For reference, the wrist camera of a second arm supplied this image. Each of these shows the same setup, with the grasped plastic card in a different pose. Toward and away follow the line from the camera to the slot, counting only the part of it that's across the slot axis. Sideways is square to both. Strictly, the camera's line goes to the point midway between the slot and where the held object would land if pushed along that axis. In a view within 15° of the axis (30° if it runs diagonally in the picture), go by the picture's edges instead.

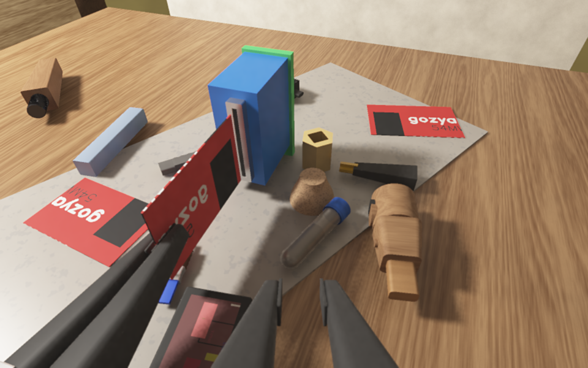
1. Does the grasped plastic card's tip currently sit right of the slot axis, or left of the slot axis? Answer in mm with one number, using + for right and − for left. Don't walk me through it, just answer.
-0.1

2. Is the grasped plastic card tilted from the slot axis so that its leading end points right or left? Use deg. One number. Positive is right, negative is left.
0

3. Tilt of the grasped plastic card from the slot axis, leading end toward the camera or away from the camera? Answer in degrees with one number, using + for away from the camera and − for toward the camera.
0

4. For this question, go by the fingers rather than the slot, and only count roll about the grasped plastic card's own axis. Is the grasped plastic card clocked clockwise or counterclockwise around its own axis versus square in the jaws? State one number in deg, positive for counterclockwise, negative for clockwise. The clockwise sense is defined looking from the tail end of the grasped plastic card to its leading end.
-21

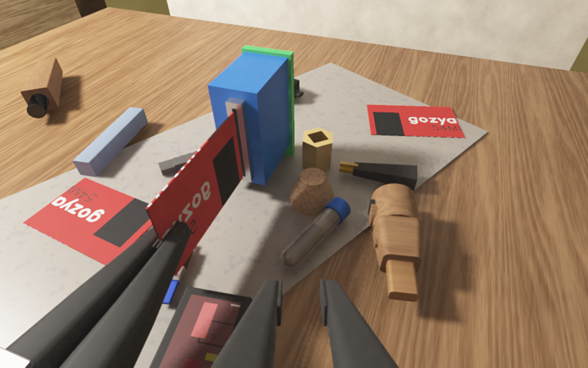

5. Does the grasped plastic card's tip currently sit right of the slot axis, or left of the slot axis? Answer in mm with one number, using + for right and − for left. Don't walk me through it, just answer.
0.0

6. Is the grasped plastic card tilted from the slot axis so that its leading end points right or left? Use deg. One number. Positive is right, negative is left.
0

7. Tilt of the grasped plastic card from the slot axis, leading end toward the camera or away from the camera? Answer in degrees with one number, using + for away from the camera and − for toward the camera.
0

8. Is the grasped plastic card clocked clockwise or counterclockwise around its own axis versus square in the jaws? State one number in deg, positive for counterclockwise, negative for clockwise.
0

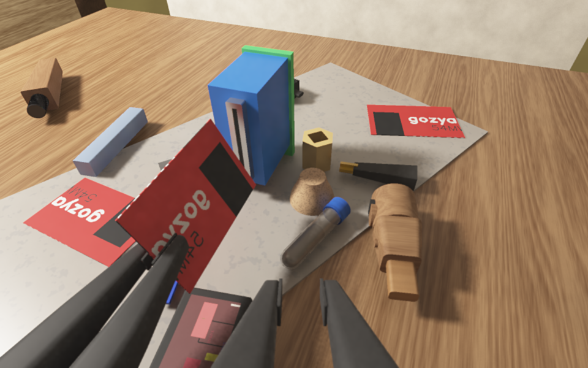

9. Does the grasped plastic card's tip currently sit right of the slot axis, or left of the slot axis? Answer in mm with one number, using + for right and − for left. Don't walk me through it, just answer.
0.6

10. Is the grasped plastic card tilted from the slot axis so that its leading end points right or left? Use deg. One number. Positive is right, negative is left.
-1

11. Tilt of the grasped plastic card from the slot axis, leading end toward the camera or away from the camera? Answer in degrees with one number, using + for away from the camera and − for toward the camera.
1

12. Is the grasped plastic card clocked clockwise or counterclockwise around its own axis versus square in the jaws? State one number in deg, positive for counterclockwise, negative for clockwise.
26

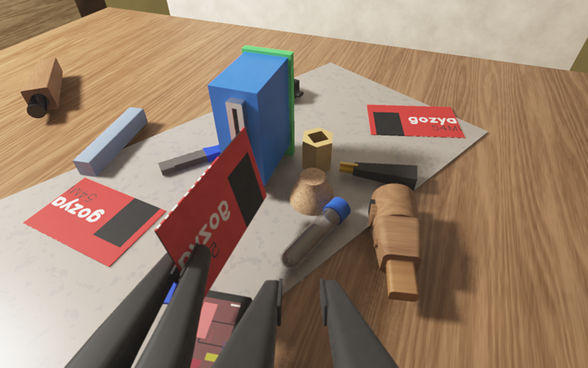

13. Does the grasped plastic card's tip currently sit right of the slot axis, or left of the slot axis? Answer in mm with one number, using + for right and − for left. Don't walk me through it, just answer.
15.7

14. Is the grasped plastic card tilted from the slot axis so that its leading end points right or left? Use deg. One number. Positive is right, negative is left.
1

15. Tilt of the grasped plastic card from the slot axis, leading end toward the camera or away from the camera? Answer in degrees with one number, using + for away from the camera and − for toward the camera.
1

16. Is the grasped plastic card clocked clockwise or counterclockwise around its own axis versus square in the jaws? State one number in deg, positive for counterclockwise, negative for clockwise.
12

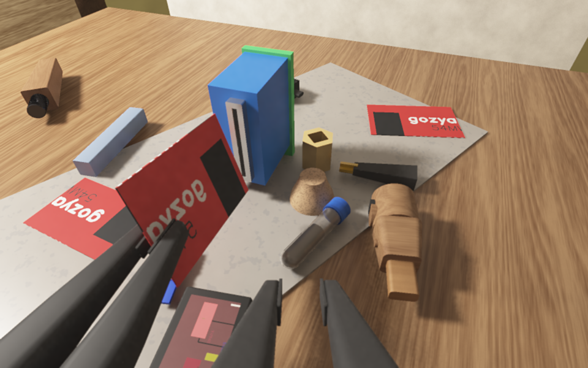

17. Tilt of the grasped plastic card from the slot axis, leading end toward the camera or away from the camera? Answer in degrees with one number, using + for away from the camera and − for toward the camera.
11

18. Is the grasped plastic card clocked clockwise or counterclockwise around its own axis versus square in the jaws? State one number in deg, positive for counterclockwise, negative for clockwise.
23
